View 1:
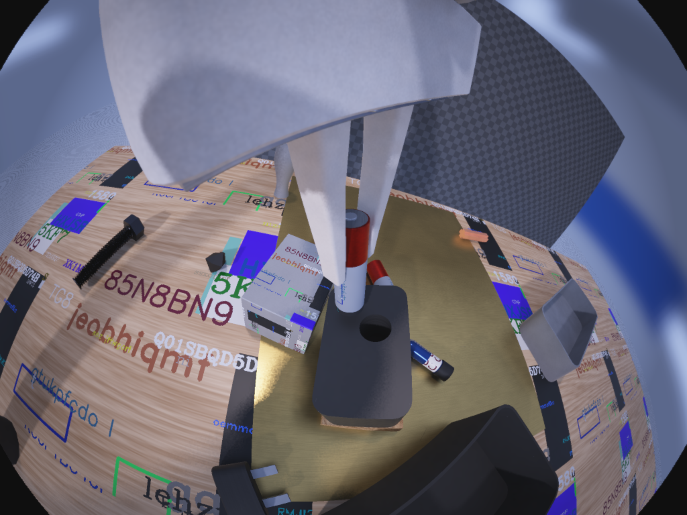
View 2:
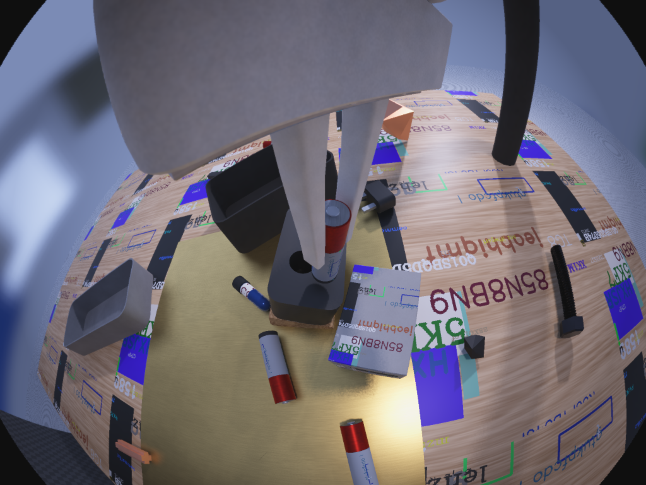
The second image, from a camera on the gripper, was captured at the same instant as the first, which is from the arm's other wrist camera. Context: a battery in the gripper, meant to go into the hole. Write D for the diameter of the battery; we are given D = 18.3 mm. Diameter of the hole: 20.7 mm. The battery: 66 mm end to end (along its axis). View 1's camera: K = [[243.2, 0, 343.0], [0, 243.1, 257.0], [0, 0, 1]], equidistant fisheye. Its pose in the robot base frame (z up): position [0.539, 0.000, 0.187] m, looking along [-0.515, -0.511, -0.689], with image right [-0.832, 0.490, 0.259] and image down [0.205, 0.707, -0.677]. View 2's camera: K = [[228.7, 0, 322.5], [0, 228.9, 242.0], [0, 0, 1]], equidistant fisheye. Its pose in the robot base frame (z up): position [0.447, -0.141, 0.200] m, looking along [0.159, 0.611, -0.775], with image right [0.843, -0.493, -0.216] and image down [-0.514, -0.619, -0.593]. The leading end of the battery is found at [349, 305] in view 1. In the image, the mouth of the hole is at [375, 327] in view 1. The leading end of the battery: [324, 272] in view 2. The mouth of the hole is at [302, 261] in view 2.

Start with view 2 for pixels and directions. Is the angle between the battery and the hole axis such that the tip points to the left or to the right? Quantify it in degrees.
4° right
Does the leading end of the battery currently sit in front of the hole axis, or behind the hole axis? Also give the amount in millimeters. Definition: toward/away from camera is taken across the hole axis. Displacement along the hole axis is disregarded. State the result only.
10.2 mm in front
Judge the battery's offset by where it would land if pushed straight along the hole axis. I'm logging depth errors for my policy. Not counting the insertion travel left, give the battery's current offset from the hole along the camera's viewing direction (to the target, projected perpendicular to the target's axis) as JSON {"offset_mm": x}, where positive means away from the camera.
{"offset_mm": -10.2}
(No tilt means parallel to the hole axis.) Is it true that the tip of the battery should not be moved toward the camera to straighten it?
No
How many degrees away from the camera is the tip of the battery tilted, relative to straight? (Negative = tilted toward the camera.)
3°
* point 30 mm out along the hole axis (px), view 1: [376, 300]
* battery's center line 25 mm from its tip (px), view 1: [349, 278]
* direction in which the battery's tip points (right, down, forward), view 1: [0.01, 0.75, 0.66]
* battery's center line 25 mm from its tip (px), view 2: [326, 254]
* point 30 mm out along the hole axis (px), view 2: [305, 238]
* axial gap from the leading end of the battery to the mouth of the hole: 9.2 mm
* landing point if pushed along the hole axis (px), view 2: [322, 277]
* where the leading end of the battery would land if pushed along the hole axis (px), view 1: [350, 313]
